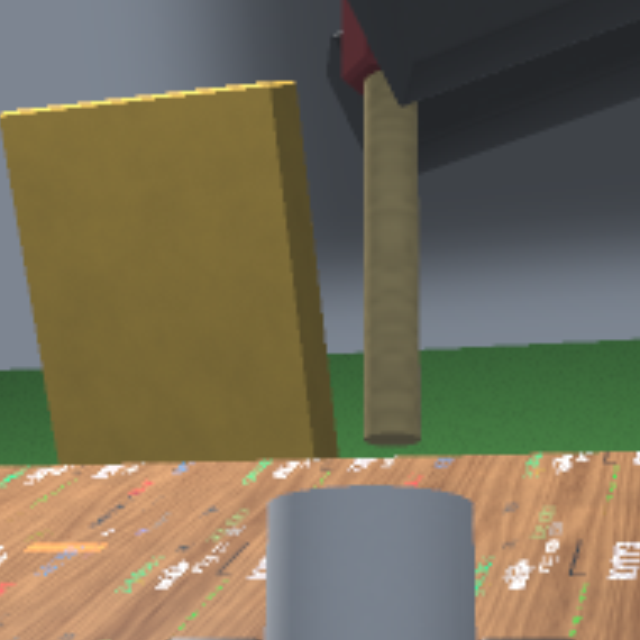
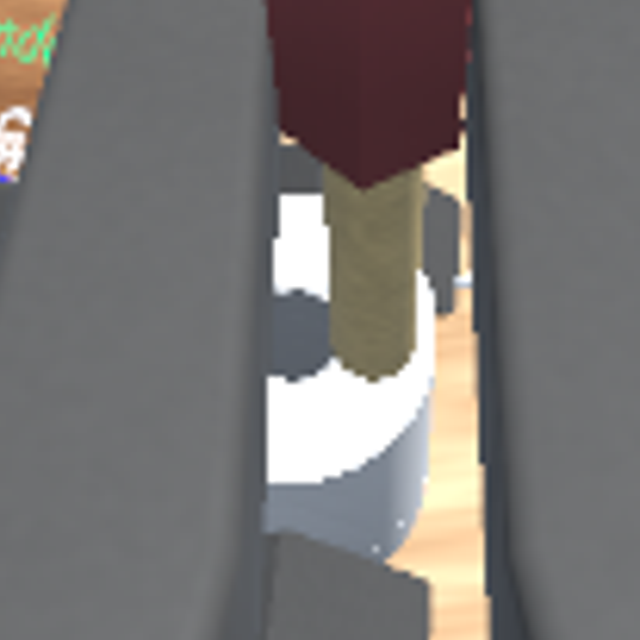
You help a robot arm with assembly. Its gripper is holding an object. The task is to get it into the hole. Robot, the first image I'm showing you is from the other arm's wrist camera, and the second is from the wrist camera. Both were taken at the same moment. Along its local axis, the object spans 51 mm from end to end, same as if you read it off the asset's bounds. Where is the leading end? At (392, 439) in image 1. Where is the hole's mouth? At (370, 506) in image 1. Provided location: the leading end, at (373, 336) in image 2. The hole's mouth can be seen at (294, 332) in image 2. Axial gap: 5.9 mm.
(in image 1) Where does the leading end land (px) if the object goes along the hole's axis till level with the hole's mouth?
(392, 517)

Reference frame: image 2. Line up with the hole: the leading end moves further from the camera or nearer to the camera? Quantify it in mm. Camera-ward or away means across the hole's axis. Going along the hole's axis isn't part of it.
Further, 2 mm

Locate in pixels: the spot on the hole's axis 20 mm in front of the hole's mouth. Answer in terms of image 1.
(370, 240)

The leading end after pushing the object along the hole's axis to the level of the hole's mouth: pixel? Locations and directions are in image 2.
(373, 373)

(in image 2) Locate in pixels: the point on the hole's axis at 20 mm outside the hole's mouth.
(282, 188)

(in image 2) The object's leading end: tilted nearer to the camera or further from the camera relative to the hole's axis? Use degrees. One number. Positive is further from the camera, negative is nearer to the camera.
0

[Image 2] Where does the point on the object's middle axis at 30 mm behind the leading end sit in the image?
(373, 87)

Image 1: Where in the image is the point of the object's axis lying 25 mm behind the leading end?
(391, 133)
